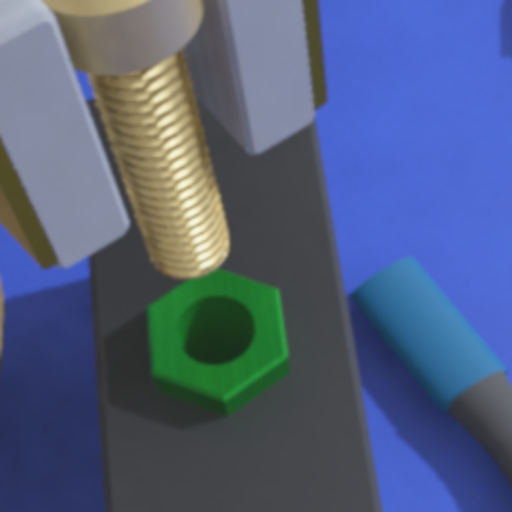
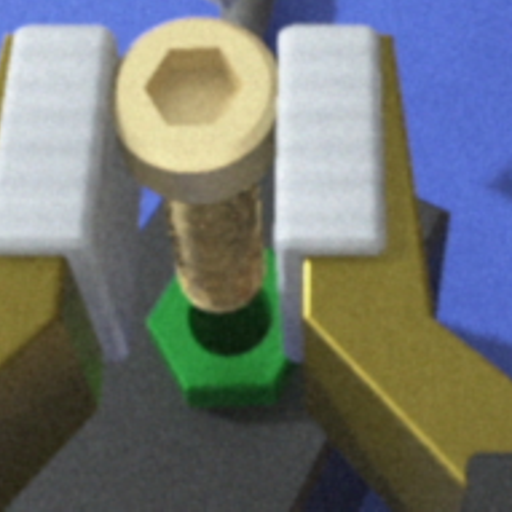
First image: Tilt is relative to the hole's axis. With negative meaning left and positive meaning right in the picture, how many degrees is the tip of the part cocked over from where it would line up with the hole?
2°

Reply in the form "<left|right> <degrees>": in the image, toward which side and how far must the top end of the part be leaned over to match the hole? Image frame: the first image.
right 2

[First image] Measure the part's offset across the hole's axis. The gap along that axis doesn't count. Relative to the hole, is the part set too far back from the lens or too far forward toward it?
Too far back from the lens, 1.9 mm.

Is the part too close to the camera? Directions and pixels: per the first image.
No.

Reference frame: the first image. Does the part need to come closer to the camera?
Yes.

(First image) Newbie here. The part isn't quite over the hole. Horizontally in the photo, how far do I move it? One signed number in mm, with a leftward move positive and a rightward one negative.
-0.7 mm

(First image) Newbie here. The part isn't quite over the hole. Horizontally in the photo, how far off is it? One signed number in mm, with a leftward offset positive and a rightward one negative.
+0.7 mm

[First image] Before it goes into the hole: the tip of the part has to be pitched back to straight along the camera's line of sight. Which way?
Away from the lens

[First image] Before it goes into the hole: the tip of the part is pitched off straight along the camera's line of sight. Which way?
Toward the lens
